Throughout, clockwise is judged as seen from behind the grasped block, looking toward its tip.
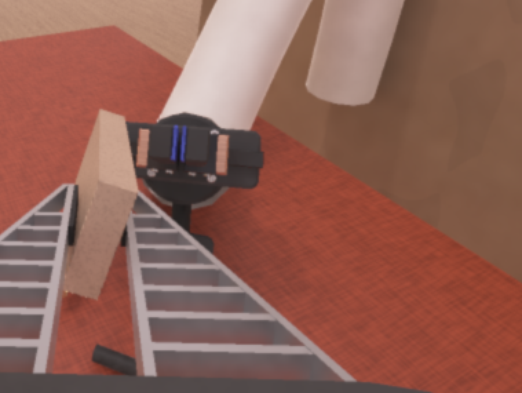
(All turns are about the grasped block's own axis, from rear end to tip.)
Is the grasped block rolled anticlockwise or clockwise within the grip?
Clockwise

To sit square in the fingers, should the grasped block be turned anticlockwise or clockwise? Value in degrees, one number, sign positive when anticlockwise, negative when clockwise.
+17
